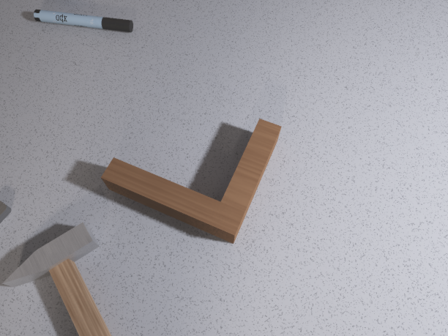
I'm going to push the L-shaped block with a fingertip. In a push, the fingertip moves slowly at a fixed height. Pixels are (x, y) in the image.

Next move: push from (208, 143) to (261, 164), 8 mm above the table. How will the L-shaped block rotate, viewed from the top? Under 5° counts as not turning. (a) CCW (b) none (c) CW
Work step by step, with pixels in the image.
In the image, it goes mostly right.
The center of mass is at (206, 186).
The push's line passes above the center of mass.
Pushing right, above the center of mass, turns it clockwise.
Answer: c
